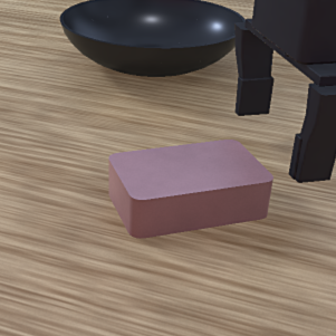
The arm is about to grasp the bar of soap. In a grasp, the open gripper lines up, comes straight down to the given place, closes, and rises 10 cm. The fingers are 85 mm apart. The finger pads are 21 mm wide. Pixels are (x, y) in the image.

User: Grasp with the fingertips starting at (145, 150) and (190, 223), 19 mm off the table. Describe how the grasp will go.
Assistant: It's held firmly, and lifts cleanly.
